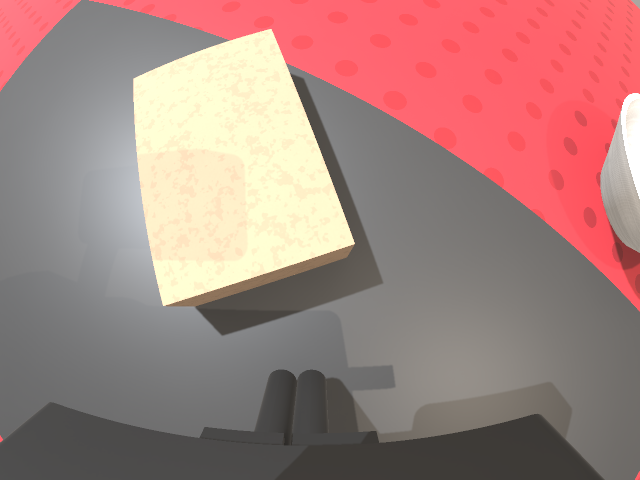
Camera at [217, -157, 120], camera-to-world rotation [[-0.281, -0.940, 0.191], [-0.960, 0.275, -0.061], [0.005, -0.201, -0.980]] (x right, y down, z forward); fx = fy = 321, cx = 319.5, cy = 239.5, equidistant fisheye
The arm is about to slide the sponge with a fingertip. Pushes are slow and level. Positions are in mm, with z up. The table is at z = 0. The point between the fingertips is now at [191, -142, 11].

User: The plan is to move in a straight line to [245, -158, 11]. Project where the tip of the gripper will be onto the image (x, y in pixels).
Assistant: [300, 226]

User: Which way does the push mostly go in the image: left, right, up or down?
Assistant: up

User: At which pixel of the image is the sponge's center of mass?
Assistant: [228, 157]

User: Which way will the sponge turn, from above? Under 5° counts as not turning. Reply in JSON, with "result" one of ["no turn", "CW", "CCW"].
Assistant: {"result": "CCW"}

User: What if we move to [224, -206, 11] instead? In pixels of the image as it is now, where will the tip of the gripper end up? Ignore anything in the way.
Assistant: [442, 244]

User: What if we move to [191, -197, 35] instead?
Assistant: [479, 344]
